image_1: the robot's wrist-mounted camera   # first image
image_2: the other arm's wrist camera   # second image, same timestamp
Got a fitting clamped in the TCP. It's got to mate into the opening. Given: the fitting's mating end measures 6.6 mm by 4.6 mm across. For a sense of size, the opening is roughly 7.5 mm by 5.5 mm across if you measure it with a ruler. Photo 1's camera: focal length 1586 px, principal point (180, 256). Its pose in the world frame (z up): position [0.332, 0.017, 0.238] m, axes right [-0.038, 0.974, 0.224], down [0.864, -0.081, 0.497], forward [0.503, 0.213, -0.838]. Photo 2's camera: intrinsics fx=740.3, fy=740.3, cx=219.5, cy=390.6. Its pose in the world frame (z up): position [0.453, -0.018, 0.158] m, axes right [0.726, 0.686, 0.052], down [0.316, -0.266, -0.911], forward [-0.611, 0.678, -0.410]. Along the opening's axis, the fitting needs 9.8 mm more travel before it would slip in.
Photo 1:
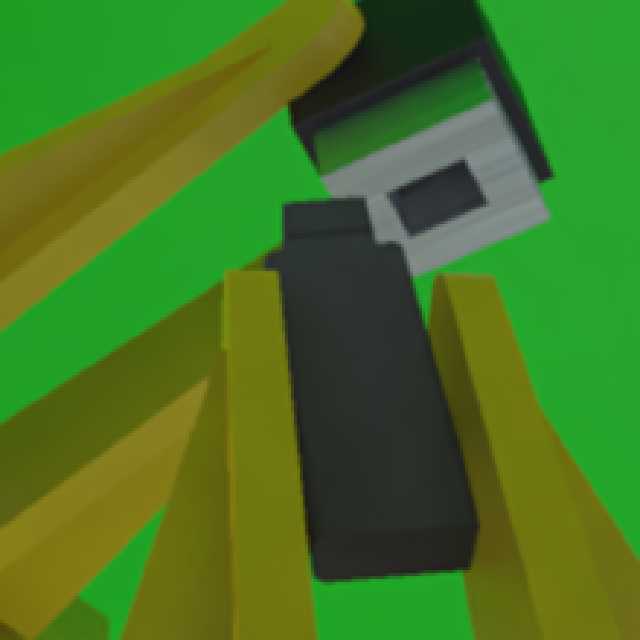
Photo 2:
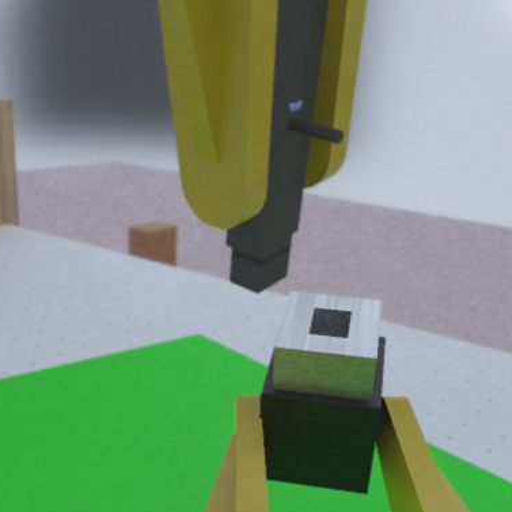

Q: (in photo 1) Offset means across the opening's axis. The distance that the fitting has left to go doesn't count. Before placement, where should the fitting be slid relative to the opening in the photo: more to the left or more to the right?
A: It should be slid more to the right.

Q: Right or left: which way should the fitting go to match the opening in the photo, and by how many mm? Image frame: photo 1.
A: Right, 9.6 mm

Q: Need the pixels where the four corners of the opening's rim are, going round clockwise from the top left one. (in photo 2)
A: (314, 307), (351, 311), (347, 338), (308, 334)

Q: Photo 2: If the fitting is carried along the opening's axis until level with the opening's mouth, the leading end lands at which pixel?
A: (256, 343)

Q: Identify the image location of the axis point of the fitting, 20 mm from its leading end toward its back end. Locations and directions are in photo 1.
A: (362, 394)

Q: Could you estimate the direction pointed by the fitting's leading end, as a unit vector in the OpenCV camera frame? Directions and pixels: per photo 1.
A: [-0.07, -0.63, 0.77]

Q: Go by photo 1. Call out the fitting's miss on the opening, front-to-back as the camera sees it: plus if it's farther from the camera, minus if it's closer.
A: -7.4 mm

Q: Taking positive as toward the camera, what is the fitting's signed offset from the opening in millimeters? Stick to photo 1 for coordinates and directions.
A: +7.4 mm

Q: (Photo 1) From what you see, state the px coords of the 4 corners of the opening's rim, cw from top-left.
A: (384, 193), (464, 157), (489, 203), (410, 238)

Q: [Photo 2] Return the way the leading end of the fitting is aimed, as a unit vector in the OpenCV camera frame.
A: [-0.06, 0.80, 0.60]

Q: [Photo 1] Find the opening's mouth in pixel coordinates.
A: (437, 198)

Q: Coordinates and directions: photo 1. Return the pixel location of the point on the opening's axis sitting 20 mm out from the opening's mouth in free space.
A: (476, 345)

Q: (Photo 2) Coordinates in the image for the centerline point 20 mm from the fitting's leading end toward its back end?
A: (274, 124)

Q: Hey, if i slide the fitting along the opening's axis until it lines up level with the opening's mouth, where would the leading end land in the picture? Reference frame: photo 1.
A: (312, 154)

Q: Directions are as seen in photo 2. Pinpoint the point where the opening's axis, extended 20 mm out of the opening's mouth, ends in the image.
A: (343, 188)

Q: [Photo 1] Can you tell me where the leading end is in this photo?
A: (322, 220)

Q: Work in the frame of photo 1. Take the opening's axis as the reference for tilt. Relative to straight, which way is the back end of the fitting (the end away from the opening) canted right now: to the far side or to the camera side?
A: Far side

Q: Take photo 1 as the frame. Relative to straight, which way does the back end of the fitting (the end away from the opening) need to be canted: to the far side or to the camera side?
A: Camera side

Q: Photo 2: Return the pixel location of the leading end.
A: (258, 279)

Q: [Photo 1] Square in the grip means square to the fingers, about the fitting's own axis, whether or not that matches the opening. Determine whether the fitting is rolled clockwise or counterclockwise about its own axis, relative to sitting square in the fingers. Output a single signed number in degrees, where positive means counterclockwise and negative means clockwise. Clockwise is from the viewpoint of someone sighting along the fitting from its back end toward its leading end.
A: 4

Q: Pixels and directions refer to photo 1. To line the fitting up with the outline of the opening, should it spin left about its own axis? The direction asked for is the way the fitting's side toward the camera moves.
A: Yes

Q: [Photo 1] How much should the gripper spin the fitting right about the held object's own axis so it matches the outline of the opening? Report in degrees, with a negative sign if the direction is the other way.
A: -26

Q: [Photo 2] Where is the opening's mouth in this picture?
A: (330, 322)

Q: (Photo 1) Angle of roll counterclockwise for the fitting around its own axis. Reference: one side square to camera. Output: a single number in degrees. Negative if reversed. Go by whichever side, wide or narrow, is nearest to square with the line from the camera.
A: -11

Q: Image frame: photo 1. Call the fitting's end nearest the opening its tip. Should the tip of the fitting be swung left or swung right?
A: It should be swung right.

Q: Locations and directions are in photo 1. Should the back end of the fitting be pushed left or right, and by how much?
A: Left, 2°

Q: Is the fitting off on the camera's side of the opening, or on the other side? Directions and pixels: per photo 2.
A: the camera's side

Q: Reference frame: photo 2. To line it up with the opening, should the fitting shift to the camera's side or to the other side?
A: the other side
